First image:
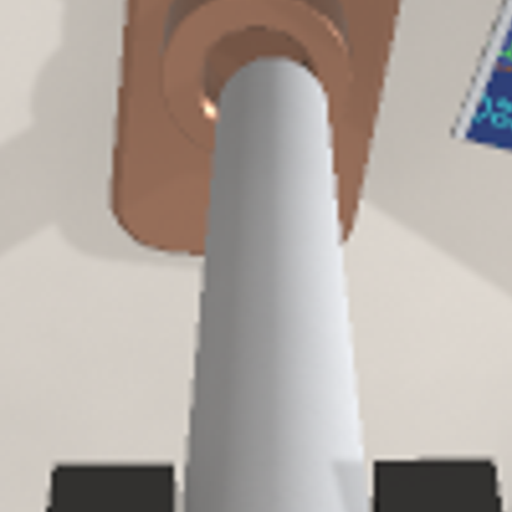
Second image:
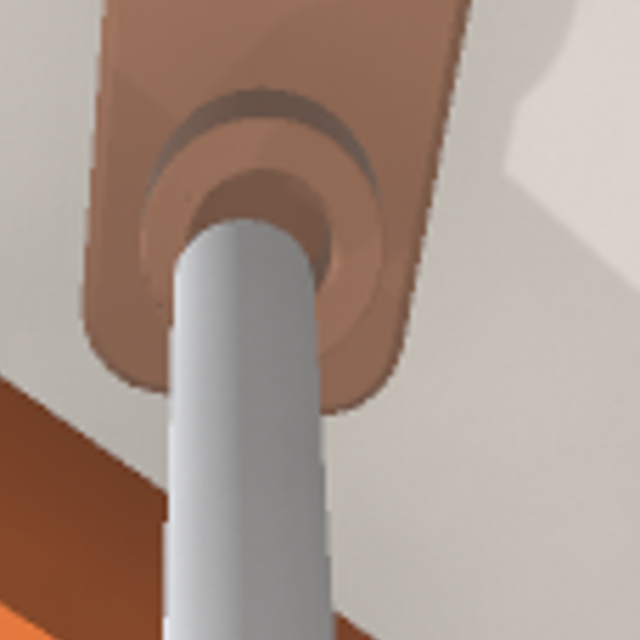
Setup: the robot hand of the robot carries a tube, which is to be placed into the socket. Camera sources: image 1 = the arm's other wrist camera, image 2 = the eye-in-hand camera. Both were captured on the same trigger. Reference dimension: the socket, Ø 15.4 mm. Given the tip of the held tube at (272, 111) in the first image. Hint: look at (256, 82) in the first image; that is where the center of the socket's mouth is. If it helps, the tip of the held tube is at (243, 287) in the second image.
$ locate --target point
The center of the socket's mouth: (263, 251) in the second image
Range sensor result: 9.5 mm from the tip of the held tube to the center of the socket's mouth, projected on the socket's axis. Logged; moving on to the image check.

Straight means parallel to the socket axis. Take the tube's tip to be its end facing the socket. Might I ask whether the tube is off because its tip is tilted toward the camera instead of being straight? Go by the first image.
No
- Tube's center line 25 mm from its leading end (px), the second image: (245, 426)
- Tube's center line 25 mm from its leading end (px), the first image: (273, 175)

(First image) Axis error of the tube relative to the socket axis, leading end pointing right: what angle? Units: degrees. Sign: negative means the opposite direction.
0

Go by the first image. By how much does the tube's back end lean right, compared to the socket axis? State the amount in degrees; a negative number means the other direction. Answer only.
0
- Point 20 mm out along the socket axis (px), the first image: (256, 156)
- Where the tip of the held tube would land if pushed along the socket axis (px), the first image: (272, 77)
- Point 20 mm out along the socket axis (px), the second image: (265, 315)
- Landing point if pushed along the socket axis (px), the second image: (243, 257)

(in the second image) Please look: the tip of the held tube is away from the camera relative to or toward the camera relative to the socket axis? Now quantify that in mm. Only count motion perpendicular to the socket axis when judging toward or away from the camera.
Away, 0.6 mm

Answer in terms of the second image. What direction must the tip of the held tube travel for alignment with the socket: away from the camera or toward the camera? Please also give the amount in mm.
Toward, 0.6 mm

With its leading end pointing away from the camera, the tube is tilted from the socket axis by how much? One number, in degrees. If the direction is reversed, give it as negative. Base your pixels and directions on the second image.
-12

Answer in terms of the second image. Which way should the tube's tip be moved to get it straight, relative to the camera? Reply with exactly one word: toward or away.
away
